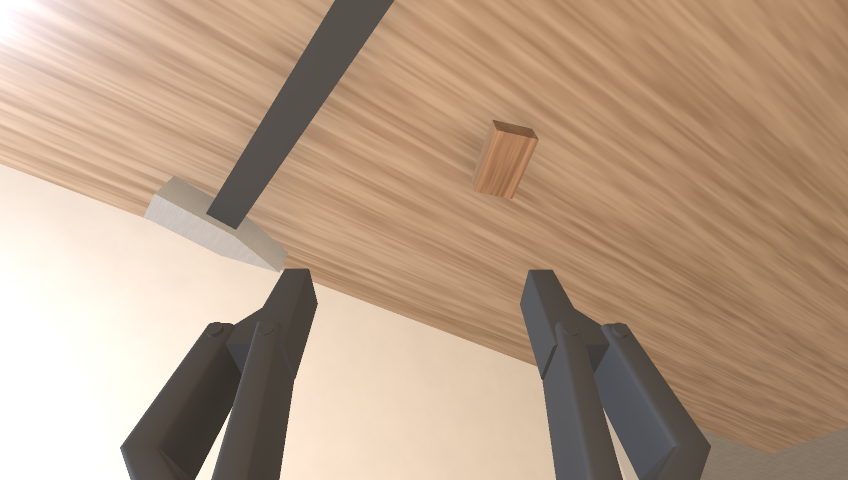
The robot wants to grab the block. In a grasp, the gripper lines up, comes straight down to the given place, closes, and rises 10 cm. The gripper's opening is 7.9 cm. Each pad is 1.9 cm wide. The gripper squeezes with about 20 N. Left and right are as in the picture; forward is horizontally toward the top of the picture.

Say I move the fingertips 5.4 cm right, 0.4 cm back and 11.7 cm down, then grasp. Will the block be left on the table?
No

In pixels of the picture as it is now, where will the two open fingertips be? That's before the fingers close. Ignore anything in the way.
[442, 156] and [566, 157]

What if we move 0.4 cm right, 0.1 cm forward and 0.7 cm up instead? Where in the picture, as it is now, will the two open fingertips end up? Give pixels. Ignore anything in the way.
[319, 300] and [539, 301]

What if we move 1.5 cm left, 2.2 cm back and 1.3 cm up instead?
[276, 353] and [482, 353]
